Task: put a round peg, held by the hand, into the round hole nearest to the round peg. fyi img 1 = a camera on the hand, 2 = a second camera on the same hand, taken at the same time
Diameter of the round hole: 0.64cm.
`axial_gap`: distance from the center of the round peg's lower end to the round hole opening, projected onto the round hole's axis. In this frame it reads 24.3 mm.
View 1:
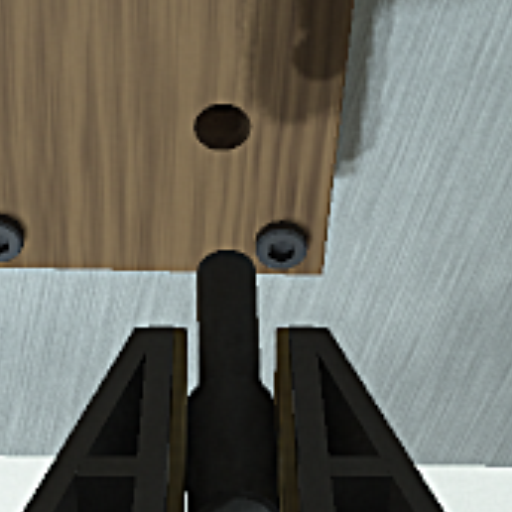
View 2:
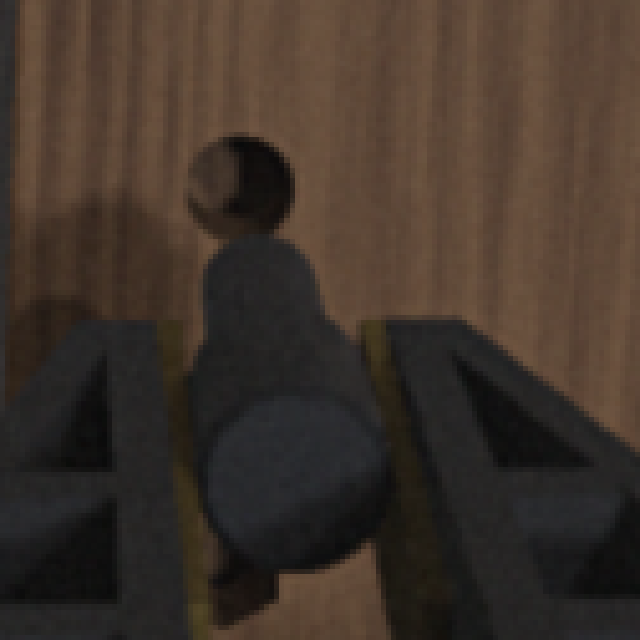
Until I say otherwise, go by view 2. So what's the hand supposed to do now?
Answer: It's lined up and straight, so slide it straight in.
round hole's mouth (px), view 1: (222, 127)
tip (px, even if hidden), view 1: (226, 269)
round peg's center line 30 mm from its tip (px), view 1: (232, 491)
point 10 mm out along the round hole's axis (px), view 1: (223, 182)
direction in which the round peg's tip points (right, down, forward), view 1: [-0.02, -0.72, 0.70]
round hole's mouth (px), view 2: (240, 189)
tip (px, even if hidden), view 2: (258, 289)
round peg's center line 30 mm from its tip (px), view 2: (289, 455)
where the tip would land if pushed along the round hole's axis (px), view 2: (237, 189)
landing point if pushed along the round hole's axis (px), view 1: (223, 127)
